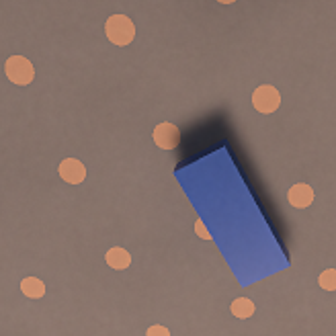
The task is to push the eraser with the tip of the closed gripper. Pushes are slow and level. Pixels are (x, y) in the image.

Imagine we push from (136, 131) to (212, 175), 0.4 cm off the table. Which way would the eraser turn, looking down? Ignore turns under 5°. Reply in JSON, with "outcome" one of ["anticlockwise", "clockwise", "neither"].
{"outcome": "clockwise"}
